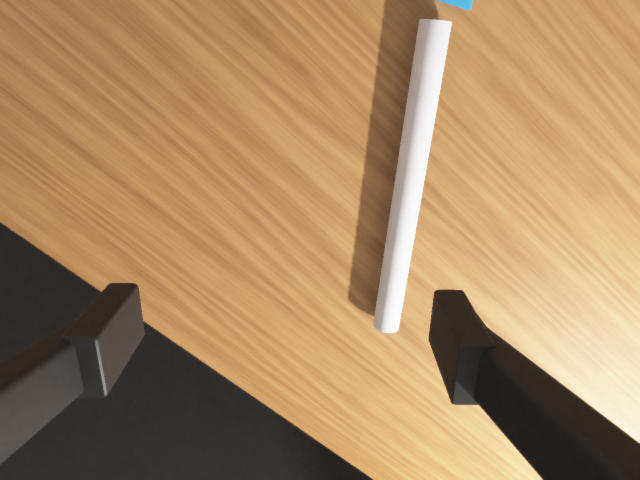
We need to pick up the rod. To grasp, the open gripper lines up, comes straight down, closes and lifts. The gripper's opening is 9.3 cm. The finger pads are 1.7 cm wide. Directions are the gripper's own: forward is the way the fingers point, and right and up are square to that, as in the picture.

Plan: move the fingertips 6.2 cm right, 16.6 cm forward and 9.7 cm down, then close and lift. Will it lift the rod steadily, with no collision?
Yes

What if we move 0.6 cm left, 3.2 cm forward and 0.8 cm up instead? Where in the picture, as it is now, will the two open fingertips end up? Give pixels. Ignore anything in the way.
(153, 248) and (399, 253)

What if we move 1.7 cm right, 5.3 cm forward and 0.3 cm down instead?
(225, 253) and (443, 257)

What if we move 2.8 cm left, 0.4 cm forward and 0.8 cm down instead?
(65, 322) and (341, 328)

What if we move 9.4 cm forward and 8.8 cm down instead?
(217, 361) and (380, 365)

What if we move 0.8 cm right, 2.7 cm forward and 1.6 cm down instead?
(191, 311) and (431, 316)

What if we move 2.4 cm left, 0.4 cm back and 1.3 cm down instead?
(67, 348) and (354, 353)

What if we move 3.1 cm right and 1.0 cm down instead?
(240, 339) and (521, 344)

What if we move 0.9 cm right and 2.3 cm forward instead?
(188, 278) and (441, 283)
